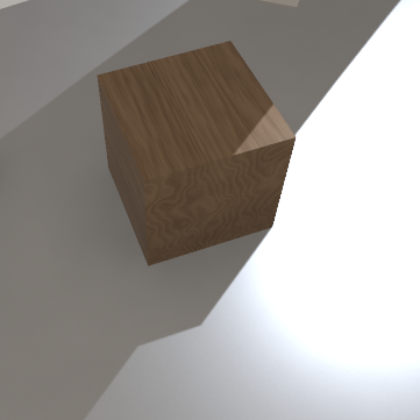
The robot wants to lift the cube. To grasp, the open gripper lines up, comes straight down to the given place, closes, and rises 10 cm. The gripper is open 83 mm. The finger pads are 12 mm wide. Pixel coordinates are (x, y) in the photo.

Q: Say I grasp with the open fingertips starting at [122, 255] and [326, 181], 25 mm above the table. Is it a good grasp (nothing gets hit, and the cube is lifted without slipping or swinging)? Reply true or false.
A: true
